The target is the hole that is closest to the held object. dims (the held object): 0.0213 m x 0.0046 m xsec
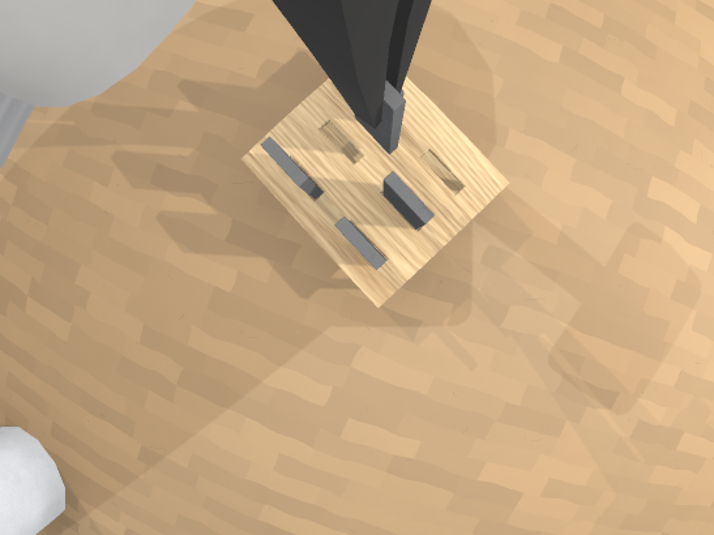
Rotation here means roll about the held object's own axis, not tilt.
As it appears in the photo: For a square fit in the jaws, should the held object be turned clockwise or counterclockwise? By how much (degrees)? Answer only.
13° counterclockwise
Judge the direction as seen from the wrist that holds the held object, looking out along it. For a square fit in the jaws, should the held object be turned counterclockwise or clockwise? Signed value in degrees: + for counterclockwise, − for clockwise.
13
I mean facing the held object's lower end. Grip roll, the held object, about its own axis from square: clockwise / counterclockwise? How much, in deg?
13° counterclockwise
